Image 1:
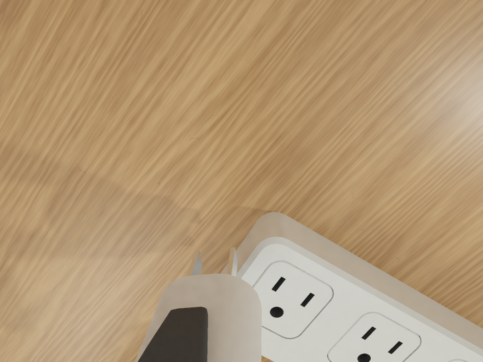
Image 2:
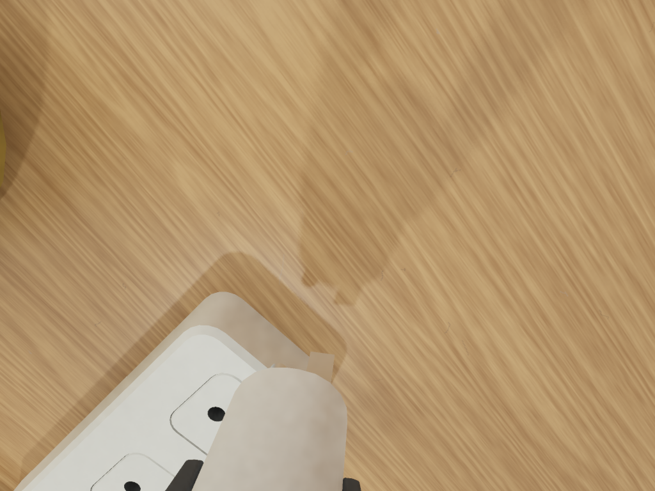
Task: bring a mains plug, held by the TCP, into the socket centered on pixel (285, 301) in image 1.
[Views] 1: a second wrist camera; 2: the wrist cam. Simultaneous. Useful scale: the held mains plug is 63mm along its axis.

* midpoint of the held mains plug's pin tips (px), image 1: (218, 267)
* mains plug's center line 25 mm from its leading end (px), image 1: (208, 320)
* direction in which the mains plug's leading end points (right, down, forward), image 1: [0.06, -0.39, 0.92]
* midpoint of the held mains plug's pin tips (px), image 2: (301, 372)
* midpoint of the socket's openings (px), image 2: (232, 426)
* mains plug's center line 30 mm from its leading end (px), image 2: (280, 457)
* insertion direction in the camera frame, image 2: [0.05, -0.35, 0.94]
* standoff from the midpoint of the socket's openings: 1.6 mm
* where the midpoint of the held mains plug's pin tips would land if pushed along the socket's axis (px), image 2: (301, 369)
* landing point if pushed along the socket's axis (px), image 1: (219, 265)
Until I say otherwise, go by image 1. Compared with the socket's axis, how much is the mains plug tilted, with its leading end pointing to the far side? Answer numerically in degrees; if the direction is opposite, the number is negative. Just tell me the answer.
-2
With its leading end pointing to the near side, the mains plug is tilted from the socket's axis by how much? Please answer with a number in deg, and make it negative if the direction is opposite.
2
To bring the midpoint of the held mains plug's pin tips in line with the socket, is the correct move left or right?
right
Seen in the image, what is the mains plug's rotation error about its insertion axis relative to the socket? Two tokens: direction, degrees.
anticlockwise 39
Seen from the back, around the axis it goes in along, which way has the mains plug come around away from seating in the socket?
Counterclockwise
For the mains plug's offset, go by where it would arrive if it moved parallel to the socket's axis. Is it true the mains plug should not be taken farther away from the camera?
No
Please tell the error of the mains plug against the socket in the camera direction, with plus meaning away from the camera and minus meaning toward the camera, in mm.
-14.5 mm
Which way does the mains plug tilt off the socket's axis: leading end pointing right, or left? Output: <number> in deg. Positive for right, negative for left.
0
